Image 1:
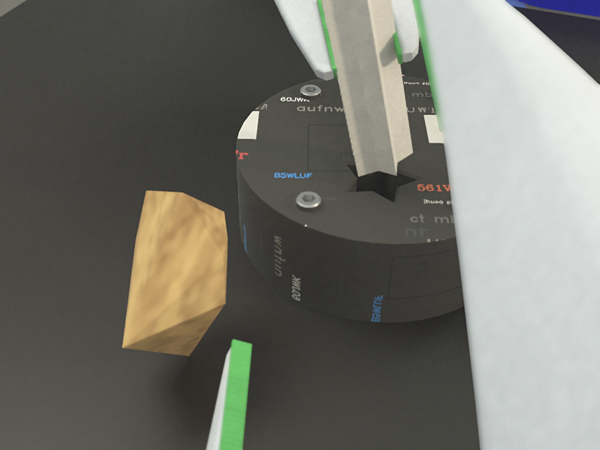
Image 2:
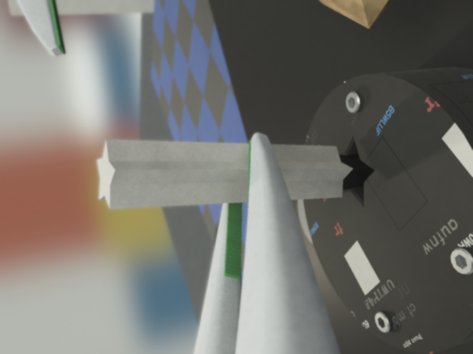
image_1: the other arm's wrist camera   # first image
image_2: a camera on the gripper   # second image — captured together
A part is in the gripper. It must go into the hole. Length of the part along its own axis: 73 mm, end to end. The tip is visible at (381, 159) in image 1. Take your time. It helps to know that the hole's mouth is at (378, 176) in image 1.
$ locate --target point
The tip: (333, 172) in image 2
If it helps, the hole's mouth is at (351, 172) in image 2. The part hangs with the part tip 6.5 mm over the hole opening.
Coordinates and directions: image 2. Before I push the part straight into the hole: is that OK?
No. Tilt the part's tail end 7° down in the image and 11° away from the camera, pivoting on its tip. Turn it 6° clockwise, as seen from its tail end. Shift the part 0.8 mm down in the image. Then push it straight in.
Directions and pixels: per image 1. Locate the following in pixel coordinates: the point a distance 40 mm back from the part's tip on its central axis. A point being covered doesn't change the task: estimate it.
(357, 25)
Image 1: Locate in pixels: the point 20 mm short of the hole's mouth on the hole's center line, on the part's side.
(385, 115)
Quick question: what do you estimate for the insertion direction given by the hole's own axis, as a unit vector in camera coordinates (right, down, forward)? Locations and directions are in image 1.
[-0.01, 0.76, 0.65]
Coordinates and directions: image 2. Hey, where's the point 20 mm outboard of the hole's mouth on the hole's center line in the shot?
(298, 181)
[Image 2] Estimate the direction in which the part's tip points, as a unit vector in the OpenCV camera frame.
[0.86, -0.01, 0.52]
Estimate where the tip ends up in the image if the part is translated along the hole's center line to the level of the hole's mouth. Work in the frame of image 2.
(350, 169)
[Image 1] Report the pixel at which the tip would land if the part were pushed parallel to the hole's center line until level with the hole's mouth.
(379, 179)
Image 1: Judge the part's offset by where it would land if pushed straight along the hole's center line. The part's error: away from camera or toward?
Toward the camera.
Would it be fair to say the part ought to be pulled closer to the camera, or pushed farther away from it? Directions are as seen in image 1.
pushed
